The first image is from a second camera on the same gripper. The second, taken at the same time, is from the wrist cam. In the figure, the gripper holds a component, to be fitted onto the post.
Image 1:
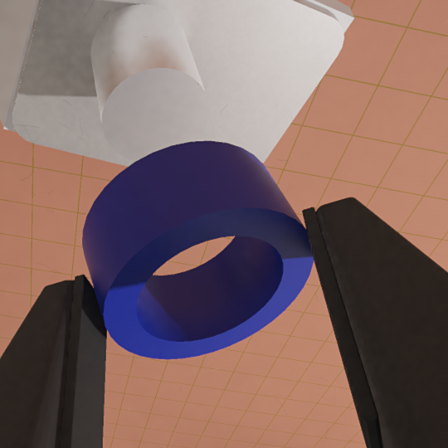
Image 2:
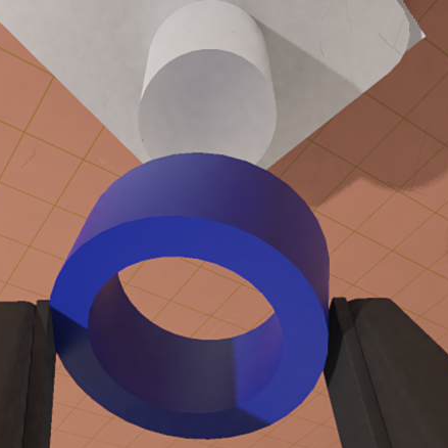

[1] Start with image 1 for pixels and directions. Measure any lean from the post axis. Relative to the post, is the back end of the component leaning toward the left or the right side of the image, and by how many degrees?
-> Toward the right side, 8 degrees
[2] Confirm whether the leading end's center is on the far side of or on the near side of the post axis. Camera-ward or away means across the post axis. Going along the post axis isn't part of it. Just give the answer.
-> near side
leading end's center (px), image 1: (179, 226)
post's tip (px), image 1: (155, 119)
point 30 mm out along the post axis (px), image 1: (184, 229)
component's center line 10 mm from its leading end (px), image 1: (200, 272)
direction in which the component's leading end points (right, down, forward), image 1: [-0.28, -0.76, 0.58]
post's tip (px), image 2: (206, 121)
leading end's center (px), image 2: (201, 271)
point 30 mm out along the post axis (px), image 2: (205, 224)
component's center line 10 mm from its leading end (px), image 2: (188, 319)
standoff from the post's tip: 33.3 mm
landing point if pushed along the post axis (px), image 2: (203, 149)
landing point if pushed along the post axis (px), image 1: (148, 100)
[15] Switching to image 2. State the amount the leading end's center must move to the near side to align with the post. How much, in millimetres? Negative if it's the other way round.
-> +4.5
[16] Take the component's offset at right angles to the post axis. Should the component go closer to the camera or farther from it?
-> Closer
